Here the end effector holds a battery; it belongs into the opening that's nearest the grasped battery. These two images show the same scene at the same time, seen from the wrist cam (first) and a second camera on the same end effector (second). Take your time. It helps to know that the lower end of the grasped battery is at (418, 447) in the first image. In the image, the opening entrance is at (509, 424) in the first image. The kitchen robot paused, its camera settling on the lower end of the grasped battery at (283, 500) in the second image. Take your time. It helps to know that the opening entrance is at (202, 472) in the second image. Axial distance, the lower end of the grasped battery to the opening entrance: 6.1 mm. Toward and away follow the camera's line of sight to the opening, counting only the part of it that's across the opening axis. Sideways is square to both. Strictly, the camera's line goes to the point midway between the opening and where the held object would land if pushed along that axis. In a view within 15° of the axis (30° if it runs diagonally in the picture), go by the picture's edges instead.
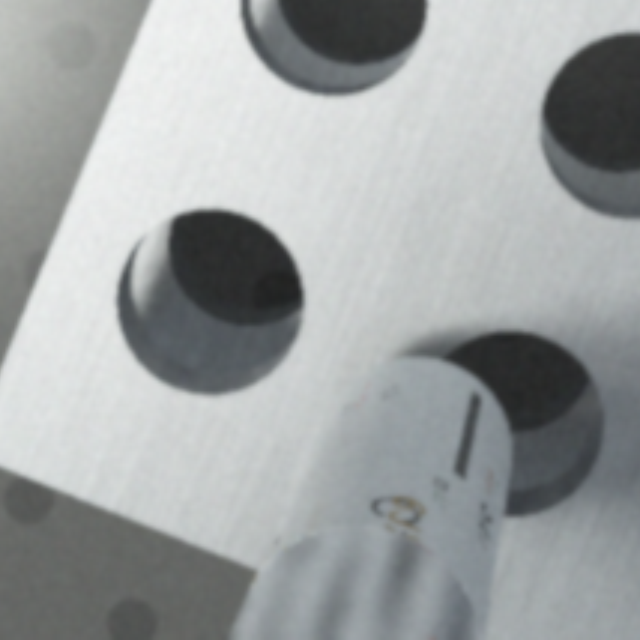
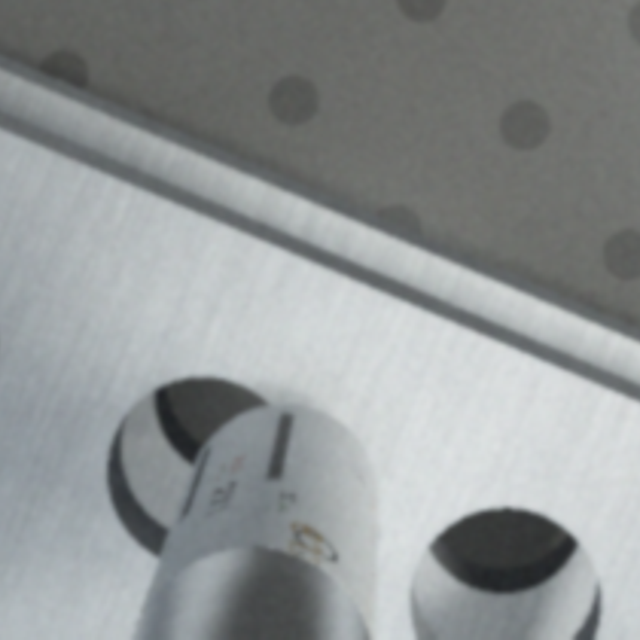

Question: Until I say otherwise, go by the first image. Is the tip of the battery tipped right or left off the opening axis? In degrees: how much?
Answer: 3° right
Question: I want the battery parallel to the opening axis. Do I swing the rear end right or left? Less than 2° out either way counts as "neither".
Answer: right
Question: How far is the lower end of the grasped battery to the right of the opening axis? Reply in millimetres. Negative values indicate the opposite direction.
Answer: -10
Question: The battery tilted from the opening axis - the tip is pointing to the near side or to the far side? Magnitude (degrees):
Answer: 3° to the near side
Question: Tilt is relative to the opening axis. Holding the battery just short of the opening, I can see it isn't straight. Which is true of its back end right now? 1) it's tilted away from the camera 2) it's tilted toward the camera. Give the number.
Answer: 1
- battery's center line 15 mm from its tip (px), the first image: (395, 523)
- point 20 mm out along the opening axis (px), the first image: (507, 512)
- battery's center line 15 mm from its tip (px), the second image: (270, 567)
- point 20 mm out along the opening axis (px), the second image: (159, 565)
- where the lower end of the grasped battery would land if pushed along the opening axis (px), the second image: (291, 474)
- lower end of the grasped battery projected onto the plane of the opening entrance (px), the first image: (422, 423)
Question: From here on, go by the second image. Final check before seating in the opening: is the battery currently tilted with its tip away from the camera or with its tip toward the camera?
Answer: It is tilted with its tip 4° away from the camera.
